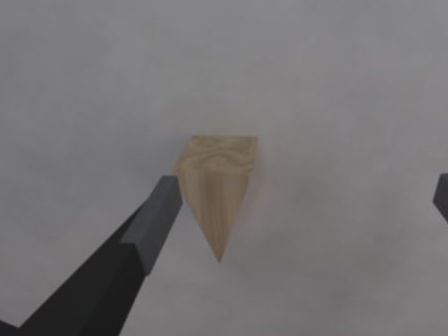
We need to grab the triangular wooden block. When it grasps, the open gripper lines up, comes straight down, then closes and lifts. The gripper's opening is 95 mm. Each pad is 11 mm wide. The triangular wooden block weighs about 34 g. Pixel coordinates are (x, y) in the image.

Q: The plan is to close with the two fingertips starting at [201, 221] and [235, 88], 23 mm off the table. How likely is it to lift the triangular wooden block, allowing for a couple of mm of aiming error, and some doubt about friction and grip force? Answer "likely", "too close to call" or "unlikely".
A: too close to call
